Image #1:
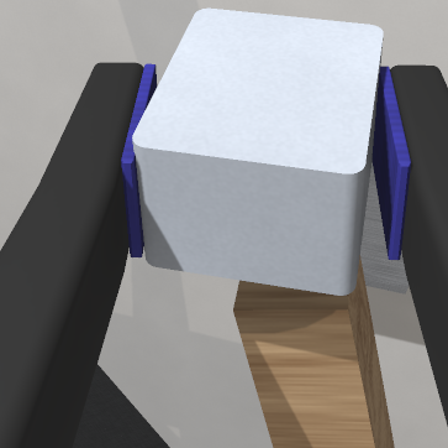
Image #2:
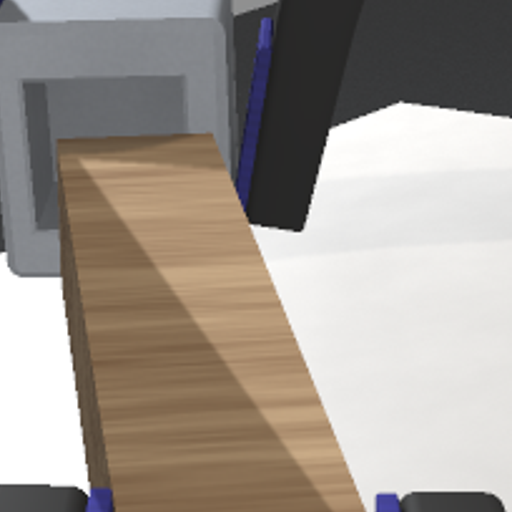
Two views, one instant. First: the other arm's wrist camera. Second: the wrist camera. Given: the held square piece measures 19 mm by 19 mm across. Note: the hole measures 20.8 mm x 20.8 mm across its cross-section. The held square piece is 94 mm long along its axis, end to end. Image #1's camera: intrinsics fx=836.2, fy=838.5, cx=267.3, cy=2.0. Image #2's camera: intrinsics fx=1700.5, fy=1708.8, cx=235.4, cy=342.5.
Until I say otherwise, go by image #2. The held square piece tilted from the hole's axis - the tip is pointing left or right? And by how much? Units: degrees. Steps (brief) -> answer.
Tip at (135, 209)
50 mm back along its center line: (184, 399)
If it were straight, that would be at (90, 402)
The difference has a component of 89.4 px right
At about 10.23 px/mm, that's 89.4 / 10.23 = 8.7 mm
Its tail end leans asin(8.7 / 50) = 10° that way, so its tip points left
So: 10 deg left
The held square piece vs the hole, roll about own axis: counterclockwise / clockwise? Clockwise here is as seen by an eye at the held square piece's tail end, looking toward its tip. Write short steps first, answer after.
Across its tip, its midline runs from (58, 212) to (211, 205)
Matched to the hole, that would run from (58, 215) to (211, 202)
So it's rolled about 3° clockwise
So: Clockwise
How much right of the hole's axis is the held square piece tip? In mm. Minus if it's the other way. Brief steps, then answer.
Tip at (135, 209), hole at (107, 157)
Gap along the axis ≈ 15.4 mm
Pushed straight in, it lands at (145, 164)
Its miss has a component of 39.2 px right
Scale that way ≈ 7.61 px/mm
Offset = 39.2 / 7.61 = 5.2 mm
So: 5.2
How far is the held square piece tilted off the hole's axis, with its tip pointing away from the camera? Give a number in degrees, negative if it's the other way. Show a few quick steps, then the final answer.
Tip at (135, 209)
50 mm back along its center line: (184, 399)
If it were straight, that would be at (90, 402)
The difference has a component of 22.9 px closer to the camera
At about 9.01 px/mm, that's 22.9 / 9.01 = 2.5 mm
Its tail end leans asin(2.5 / 50) = 3° that way, so its tip points farther from the camera
So: 3
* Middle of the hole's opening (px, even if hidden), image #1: (265, 199)
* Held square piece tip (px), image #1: (296, 264)
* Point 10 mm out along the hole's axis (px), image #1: (266, 242)
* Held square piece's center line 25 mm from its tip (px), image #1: (318, 360)
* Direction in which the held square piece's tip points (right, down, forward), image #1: [-0.18, -0.86, -0.48]
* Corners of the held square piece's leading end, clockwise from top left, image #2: (55, 138), (212, 132), (211, 275), (61, 283)
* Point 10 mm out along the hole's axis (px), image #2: (99, 185)
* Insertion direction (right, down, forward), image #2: [0.03, -0.45, 0.89]
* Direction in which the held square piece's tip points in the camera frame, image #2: [-0.15, -0.44, 0.89]
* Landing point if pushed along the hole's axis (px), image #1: (297, 198)
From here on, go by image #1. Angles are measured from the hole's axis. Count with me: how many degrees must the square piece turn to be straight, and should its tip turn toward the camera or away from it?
2 degrees, toward the camera.
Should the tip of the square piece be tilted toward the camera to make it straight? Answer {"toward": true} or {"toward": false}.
{"toward": true}
